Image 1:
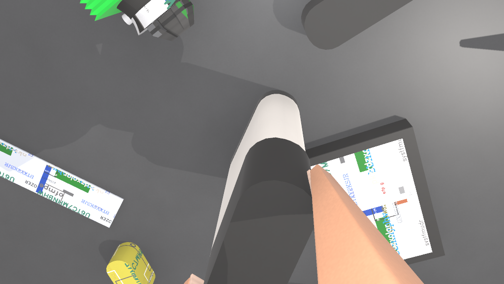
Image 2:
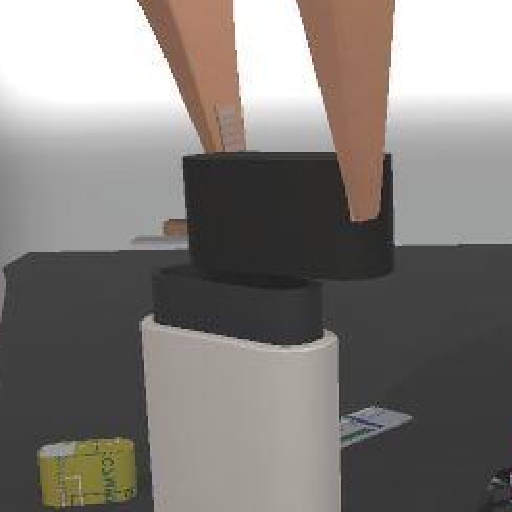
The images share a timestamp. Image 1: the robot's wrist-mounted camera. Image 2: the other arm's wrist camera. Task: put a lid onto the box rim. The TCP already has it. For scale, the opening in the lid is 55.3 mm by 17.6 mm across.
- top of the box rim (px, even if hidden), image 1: (256, 247)
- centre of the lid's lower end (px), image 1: (257, 214)
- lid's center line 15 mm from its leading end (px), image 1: (255, 240)
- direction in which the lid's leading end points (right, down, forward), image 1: [0.06, -0.40, 0.92]
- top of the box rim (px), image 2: (232, 277)
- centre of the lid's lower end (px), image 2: (289, 267)
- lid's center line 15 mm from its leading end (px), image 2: (286, 209)
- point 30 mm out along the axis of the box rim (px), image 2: (227, 163)
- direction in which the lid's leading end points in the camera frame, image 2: [0.04, 0.97, 0.26]
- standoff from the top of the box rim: 3 mm
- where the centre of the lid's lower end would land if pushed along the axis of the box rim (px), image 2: (289, 279)
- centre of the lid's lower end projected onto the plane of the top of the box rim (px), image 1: (258, 209)
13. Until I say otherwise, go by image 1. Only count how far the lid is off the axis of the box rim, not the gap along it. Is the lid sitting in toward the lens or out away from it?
in
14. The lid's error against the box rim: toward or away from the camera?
Toward
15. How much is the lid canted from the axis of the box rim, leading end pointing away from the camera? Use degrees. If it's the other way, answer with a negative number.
-1
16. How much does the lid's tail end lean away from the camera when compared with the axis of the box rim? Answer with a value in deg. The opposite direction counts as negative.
1
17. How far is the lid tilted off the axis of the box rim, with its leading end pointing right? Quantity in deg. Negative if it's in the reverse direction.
0
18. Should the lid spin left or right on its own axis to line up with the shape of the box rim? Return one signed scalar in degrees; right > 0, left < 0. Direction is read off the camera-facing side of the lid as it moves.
5
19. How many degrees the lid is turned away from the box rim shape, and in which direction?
5° counterclockwise
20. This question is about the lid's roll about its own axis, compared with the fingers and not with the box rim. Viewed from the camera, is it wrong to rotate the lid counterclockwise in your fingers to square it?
Yes
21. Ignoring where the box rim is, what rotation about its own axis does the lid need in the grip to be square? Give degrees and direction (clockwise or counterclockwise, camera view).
23° clockwise
